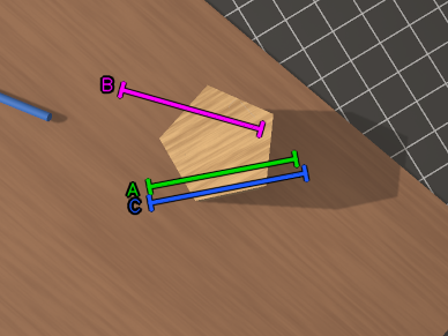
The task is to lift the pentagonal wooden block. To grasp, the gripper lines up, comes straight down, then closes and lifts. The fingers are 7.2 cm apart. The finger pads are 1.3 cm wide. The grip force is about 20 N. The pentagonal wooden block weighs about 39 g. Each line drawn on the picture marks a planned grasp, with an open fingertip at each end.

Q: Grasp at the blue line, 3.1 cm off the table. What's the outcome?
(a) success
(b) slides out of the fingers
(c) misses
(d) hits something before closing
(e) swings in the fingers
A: a
